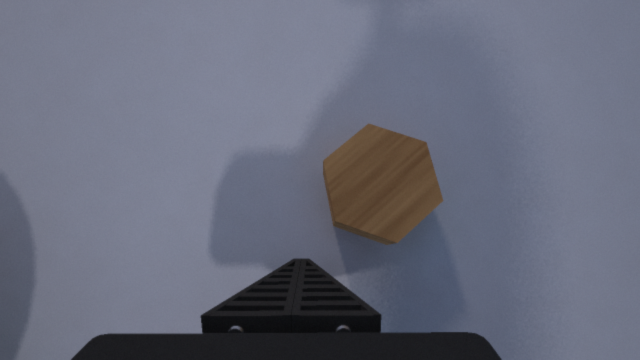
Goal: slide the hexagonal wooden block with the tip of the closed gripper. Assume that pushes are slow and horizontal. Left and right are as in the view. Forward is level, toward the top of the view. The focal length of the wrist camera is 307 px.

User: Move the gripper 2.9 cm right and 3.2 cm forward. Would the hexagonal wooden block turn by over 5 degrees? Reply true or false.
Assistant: false

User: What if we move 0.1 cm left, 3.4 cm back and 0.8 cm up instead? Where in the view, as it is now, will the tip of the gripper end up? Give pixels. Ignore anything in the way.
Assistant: (297, 350)
